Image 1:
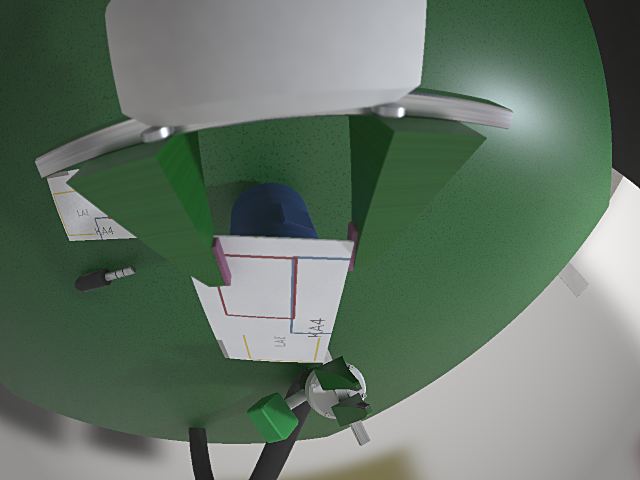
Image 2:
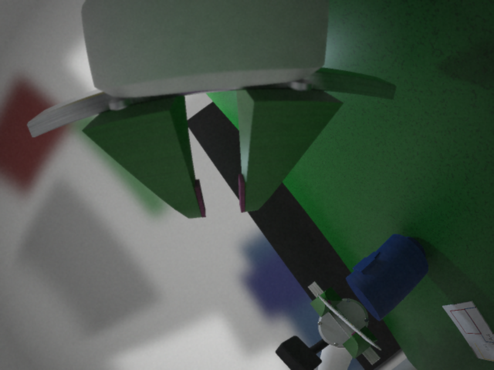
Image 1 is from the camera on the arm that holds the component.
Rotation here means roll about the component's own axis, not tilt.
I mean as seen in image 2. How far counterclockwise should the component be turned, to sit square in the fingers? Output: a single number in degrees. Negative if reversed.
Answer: -7.4

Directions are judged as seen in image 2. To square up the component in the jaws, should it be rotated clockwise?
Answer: yes

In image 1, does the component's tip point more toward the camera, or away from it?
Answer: away

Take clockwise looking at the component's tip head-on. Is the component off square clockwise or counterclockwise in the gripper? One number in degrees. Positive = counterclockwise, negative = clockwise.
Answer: 7.4
